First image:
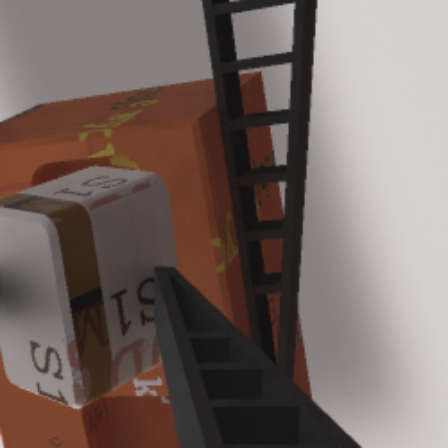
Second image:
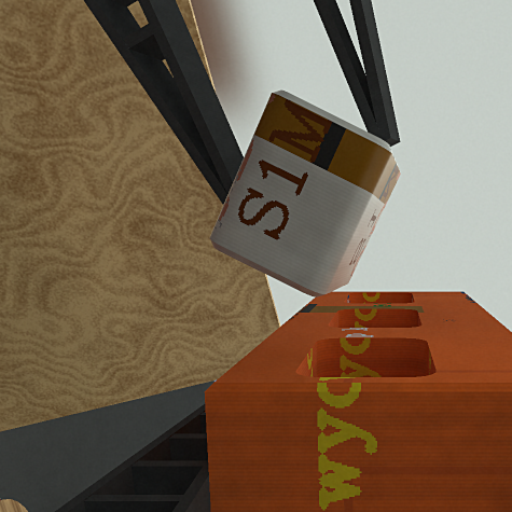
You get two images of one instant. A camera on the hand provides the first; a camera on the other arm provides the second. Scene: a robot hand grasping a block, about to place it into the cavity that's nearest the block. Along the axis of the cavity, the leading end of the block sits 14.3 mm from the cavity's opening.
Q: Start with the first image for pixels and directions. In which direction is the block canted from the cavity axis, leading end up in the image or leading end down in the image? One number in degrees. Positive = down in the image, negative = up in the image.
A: -5

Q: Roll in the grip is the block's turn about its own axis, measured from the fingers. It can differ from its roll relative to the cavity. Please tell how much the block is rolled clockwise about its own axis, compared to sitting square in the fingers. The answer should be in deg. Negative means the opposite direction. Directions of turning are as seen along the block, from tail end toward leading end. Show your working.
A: Across its leading end, its midline runs from x=128, y=173 to x=151, y=336
Square in the fingers, that would run from x=142, y=176 to x=137, y=331
So it's rolled about 13° counterclockwise
Final answer: -13

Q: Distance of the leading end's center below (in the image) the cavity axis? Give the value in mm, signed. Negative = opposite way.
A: -4.8

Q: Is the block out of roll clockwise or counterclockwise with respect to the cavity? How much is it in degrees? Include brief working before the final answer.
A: Across its leading end, its midline runs from x=128, y=173 to x=151, y=336
Matched to the cavity, that would run from x=124, y=172 to x=155, y=337
So it's rolled about 4° clockwise
Final answer: 4° clockwise

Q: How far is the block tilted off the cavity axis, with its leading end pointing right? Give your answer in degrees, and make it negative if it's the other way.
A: 26

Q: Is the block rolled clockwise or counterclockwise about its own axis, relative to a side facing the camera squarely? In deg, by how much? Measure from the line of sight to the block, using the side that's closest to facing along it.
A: 25° clockwise
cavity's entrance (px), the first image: x=98, y=247
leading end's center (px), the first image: x=139, y=257
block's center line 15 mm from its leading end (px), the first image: x=66, y=289
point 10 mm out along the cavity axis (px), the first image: x=76, y=266
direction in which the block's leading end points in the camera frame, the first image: [0.72, -0.30, 0.62]
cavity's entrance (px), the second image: x=369, y=354
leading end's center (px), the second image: x=285, y=268
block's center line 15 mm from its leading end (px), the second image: x=325, y=180
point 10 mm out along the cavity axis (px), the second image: x=368, y=294
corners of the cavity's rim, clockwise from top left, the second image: x=318, y=338, x=426, y=338, x=438, y=377, x=291, y=377
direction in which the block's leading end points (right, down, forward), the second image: [-0.44, 0.88, 0.16]
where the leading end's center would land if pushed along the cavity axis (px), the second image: x=288, y=357
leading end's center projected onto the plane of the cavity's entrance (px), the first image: x=167, y=228
